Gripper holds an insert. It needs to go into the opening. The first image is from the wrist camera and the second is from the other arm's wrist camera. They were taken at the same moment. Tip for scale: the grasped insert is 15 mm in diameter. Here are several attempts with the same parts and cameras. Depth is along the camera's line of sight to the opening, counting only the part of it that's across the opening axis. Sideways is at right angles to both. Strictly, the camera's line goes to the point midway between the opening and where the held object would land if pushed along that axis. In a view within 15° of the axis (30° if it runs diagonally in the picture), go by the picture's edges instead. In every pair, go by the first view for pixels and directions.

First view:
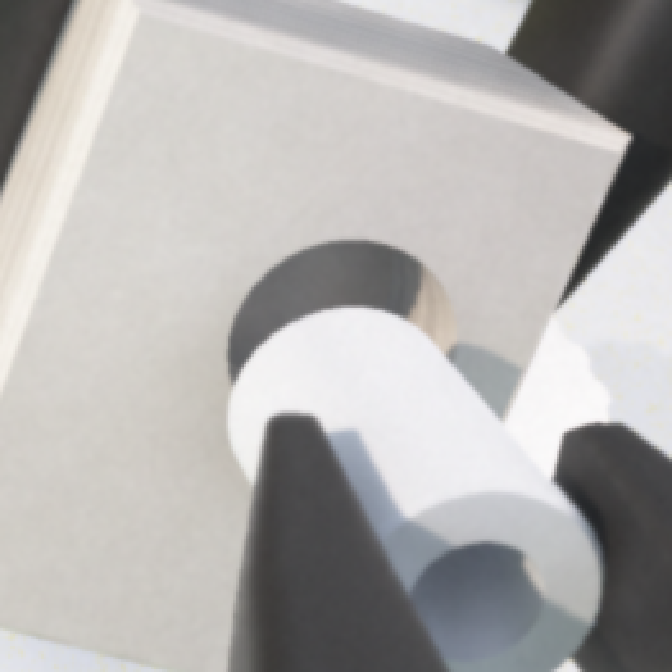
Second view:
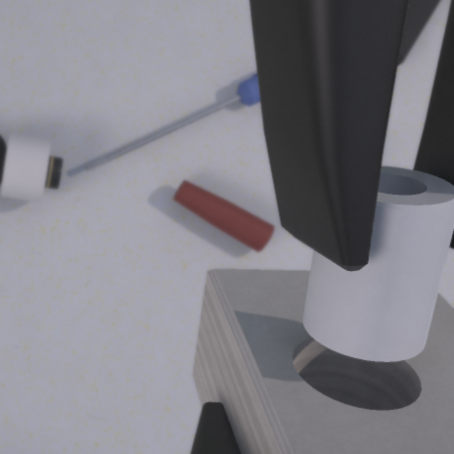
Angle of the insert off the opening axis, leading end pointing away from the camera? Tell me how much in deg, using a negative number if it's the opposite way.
-3

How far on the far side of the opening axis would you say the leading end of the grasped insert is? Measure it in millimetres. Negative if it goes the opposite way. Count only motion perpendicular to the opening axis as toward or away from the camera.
1
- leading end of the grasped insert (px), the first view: (339, 409)

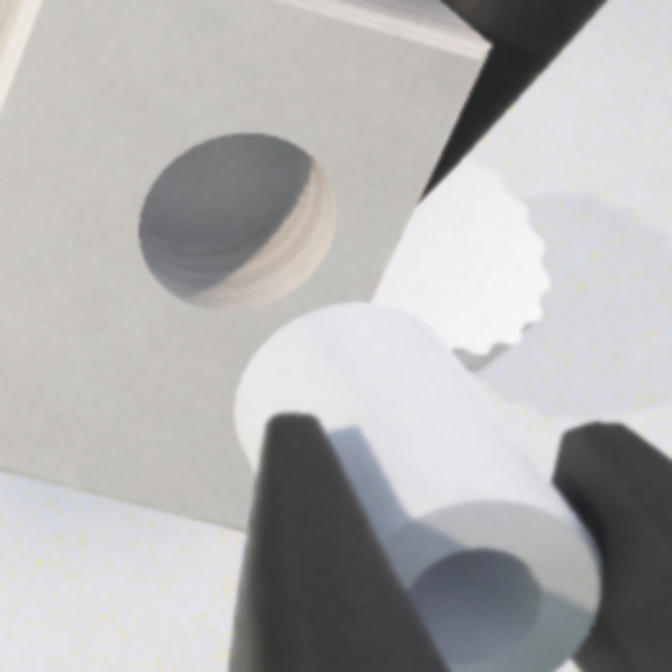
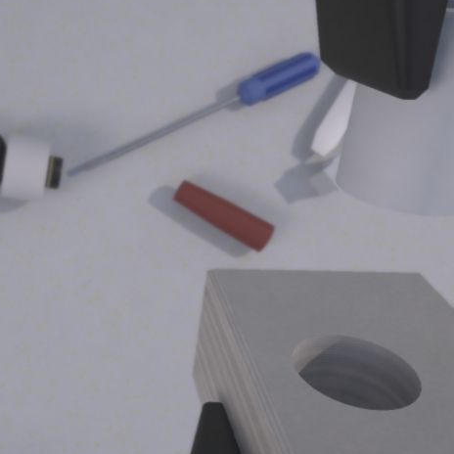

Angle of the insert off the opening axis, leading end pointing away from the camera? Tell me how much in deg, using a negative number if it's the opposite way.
0

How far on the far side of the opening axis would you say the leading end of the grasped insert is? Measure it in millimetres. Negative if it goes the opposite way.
0
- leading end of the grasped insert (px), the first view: (347, 402)

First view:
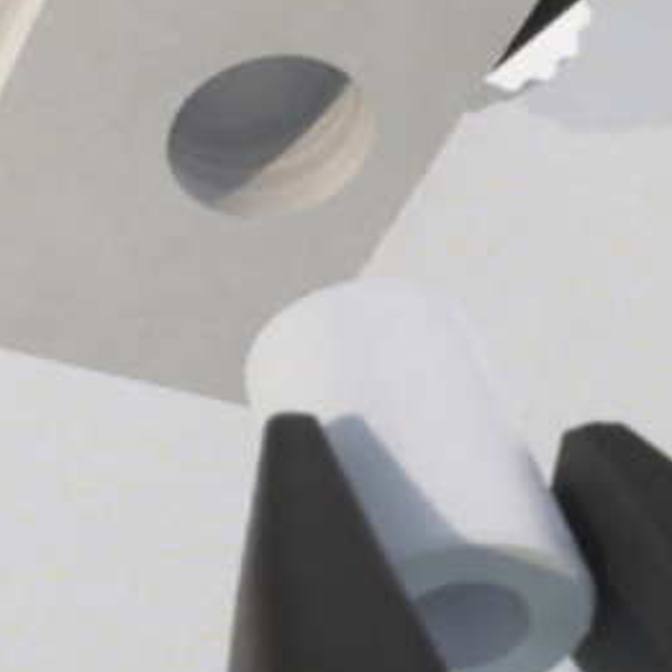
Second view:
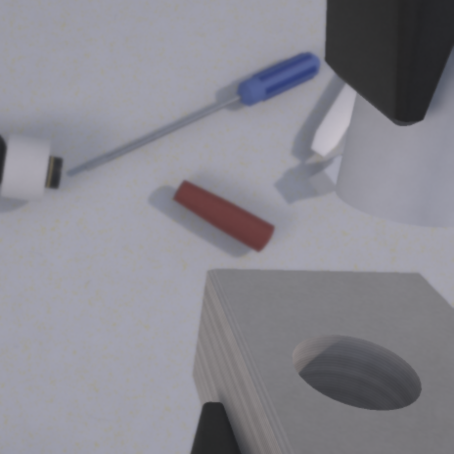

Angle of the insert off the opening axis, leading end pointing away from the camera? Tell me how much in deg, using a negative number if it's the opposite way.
0

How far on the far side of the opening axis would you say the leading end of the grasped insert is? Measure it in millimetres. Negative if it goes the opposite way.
0
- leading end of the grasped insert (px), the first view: (359, 364)

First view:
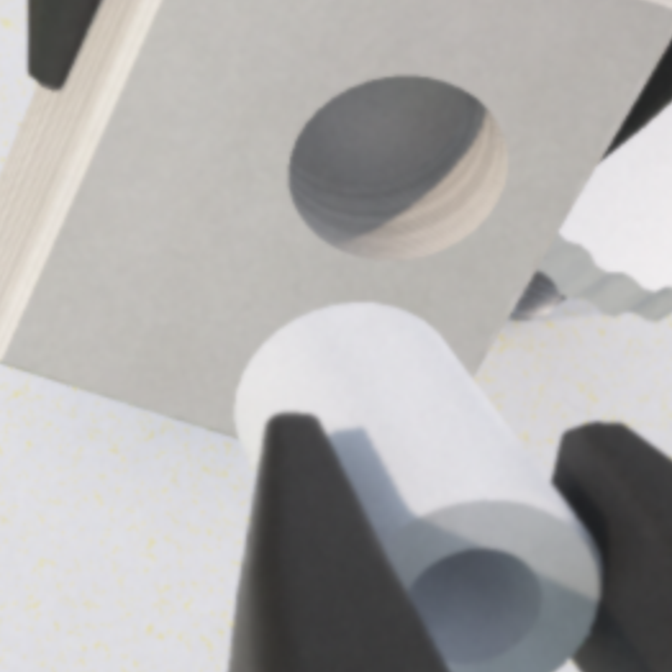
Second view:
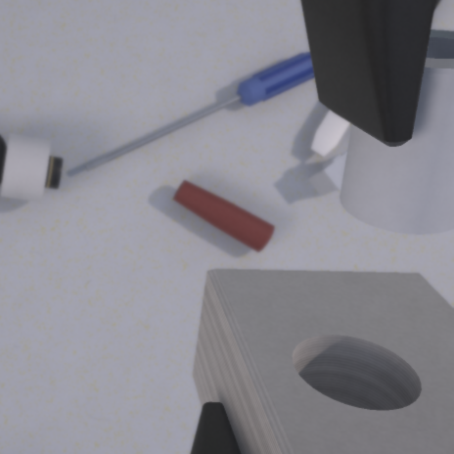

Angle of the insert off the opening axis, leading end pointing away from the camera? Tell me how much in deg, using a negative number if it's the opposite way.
1

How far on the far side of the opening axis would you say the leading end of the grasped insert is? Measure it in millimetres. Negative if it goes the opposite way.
3
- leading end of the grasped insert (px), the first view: (347, 402)
